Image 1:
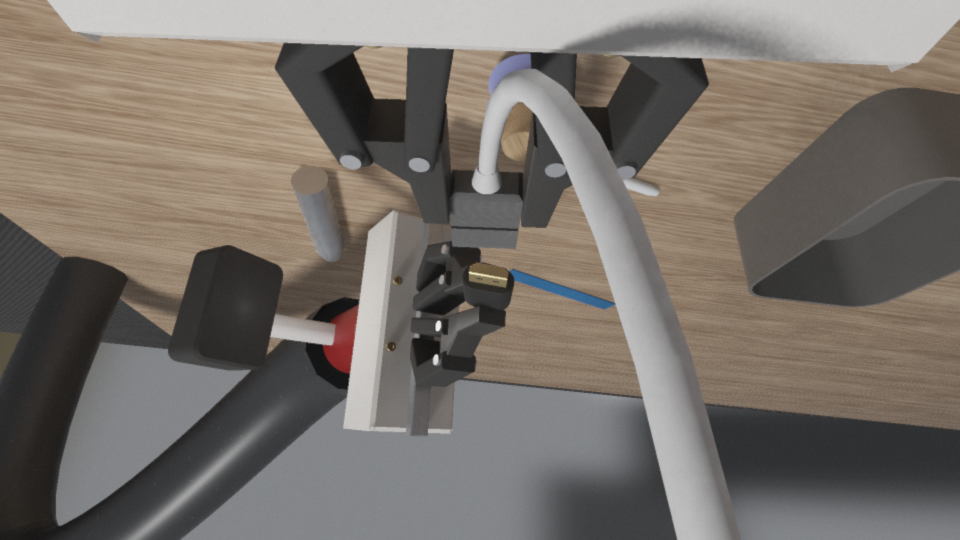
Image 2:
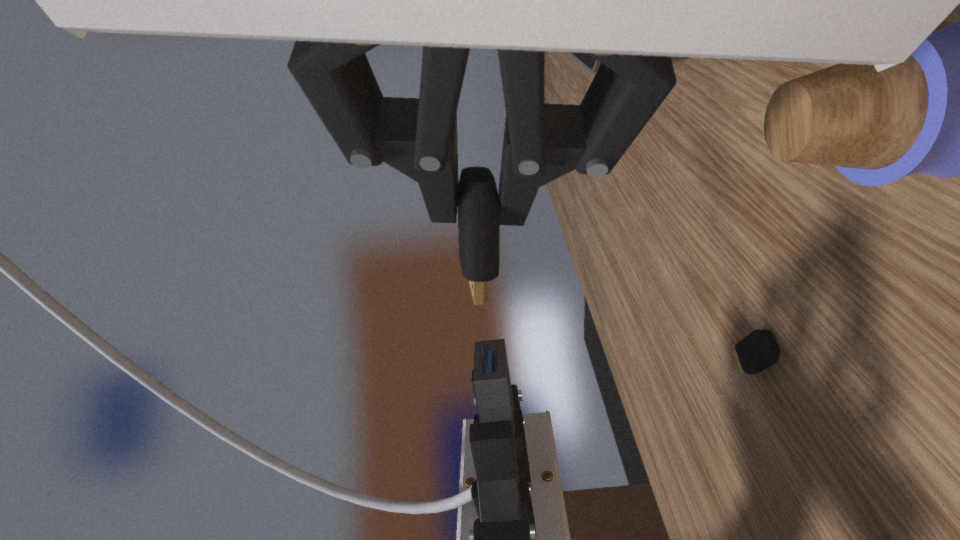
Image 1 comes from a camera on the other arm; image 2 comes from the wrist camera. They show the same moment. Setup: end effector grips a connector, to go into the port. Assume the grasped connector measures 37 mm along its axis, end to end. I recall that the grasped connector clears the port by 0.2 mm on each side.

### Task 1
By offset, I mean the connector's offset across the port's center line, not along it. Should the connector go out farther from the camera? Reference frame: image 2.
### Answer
No
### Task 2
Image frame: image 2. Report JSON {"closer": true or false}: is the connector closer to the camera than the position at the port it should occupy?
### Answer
{"closer": false}
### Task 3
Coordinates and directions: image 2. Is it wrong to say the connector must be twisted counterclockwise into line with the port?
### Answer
Yes
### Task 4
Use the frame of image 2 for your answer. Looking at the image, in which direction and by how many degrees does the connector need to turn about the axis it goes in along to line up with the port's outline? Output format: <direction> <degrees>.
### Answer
clockwise 8
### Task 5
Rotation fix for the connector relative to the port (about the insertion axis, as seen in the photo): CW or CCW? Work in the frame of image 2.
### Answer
CW
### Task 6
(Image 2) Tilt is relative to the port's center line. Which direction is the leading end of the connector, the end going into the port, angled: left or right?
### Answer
left
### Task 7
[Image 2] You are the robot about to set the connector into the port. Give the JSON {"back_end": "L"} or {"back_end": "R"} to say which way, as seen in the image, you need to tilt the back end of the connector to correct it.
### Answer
{"back_end": "L"}
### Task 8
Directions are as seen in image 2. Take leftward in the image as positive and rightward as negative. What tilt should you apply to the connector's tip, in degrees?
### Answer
-8°
